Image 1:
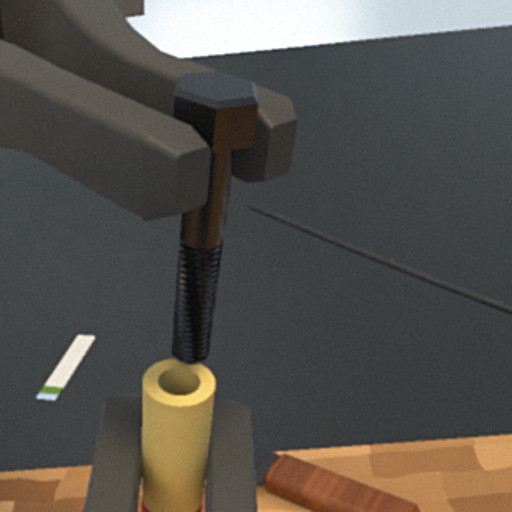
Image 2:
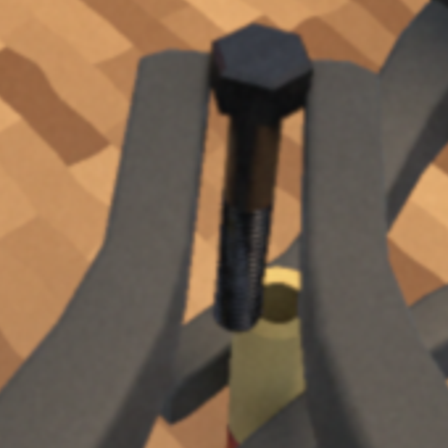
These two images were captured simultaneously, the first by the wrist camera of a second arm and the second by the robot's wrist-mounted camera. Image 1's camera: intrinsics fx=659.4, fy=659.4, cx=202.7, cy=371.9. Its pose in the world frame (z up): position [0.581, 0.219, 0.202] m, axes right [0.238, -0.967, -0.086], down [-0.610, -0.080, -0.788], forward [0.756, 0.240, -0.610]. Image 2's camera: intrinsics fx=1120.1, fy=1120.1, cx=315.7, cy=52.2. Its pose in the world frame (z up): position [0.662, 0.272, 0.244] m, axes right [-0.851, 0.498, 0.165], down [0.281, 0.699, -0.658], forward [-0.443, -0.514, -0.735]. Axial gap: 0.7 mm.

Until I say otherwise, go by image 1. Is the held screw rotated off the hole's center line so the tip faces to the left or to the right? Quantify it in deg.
left, 1°
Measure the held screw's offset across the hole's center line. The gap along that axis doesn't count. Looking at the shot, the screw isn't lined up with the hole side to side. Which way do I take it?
Left
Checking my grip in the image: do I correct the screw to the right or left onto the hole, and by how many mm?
Left, 1 mm
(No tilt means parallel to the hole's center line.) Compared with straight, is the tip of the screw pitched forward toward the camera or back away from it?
The tip is pitched back away from the camera.
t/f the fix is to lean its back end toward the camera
false
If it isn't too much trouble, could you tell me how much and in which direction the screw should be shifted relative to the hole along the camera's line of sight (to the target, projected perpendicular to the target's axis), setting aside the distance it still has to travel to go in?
4 mm toward the camera
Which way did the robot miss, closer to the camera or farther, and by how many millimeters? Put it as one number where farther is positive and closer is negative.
+4 mm
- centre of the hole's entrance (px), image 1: (179, 381)
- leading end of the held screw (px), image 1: (190, 352)
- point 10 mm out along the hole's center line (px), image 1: (184, 296)
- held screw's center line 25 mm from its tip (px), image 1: (214, 109)
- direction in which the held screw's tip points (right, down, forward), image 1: [-0.09, 0.73, 0.68]
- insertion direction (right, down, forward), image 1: [-0.07, 0.77, 0.64]
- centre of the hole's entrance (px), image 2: (278, 302)
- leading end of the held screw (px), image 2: (236, 314)
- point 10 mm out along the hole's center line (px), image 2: (286, 222)
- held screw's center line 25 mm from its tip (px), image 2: (260, 71)
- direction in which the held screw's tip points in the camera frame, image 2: [-0.11, 0.79, 0.60]
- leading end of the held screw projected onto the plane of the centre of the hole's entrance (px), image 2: (236, 320)
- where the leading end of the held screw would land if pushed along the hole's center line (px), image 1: (189, 358)
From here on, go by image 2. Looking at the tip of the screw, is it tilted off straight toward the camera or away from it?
Toward
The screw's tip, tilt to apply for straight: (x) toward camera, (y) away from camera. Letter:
y
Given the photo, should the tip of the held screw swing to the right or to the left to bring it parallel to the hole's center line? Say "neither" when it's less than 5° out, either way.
neither
